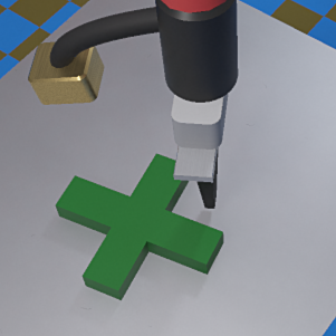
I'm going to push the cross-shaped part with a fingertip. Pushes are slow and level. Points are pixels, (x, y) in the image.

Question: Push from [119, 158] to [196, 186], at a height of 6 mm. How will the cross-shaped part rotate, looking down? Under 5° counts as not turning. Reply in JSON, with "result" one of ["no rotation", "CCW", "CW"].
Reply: {"result": "CW"}

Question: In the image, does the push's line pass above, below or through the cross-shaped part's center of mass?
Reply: Above it

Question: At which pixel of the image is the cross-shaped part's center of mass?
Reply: [139, 223]
